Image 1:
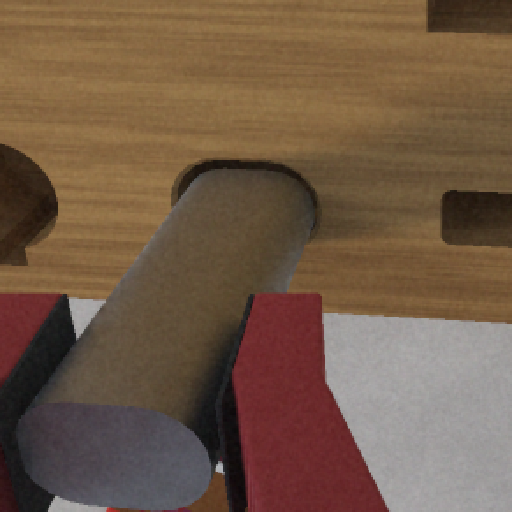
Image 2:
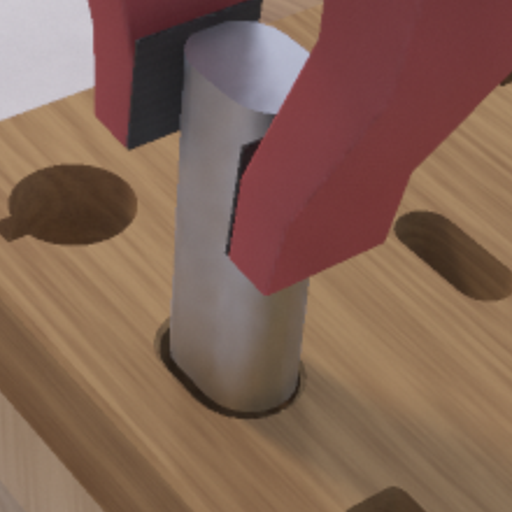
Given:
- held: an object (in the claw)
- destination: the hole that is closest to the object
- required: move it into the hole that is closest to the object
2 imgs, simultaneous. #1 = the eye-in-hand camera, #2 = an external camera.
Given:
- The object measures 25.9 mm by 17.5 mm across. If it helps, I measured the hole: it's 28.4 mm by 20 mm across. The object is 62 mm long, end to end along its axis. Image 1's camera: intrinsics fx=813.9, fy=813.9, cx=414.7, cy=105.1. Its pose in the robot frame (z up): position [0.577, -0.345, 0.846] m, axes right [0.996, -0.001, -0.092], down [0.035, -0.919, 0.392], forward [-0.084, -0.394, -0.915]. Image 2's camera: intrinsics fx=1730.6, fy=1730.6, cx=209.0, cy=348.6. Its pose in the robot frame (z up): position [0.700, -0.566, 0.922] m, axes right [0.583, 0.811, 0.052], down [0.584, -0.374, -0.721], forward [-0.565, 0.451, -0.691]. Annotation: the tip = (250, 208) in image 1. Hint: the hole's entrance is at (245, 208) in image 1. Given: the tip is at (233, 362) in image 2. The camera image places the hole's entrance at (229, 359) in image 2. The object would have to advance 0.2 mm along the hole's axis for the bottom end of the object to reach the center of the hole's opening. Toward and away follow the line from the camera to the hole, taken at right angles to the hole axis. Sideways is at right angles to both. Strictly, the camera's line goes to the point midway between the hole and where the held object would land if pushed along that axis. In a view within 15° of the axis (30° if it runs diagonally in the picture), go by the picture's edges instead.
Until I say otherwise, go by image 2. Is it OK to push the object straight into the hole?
Yes. It's lined up and straight, so guide it straight in.
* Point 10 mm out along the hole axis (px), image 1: (230, 235)
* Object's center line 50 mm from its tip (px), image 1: (150, 388)
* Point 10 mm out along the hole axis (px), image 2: (233, 318)
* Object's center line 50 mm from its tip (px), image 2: (252, 131)
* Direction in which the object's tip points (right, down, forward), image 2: [-0.05, 0.72, 0.69]
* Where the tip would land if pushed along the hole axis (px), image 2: (232, 362)
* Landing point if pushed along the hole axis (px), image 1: (250, 208)

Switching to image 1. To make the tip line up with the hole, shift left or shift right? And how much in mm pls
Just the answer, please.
Left, 1 mm
